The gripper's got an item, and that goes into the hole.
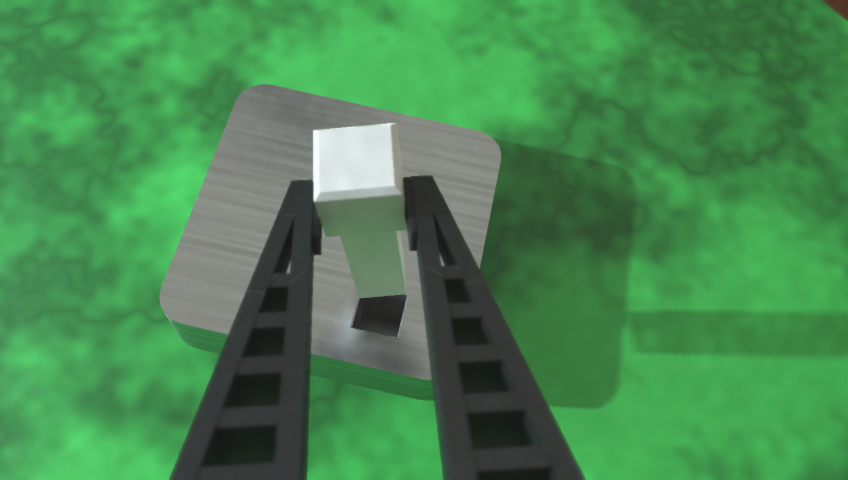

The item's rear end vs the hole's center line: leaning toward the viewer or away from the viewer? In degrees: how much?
Away, 1 degree

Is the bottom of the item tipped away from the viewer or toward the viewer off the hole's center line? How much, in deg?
Toward, 1 degree

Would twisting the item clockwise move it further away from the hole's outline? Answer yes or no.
No

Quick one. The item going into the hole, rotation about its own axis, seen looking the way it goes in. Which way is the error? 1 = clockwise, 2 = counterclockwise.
2

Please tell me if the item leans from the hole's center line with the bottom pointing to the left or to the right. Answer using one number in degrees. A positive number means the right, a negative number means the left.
7

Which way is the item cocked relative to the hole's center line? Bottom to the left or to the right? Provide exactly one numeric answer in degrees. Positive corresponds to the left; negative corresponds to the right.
-7

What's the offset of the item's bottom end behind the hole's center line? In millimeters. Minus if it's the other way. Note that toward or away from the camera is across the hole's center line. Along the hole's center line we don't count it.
3.2

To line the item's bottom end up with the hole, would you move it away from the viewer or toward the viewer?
Toward

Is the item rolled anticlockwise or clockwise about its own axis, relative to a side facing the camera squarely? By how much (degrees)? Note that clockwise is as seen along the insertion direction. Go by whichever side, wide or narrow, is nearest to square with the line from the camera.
Clockwise, 8 degrees

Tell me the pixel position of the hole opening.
(379, 310)

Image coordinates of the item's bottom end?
(381, 274)

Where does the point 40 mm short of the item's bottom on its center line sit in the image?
(357, 166)

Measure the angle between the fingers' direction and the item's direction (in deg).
68 degrees

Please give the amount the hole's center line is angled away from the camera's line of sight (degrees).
21 degrees

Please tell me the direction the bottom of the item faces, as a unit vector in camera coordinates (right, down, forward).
[0.05, 0.47, 0.88]

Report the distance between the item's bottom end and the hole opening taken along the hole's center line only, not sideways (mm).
12.0 mm

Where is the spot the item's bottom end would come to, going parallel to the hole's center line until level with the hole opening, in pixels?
(379, 296)

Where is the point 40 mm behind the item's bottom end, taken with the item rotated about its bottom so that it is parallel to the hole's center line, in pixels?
(388, 173)
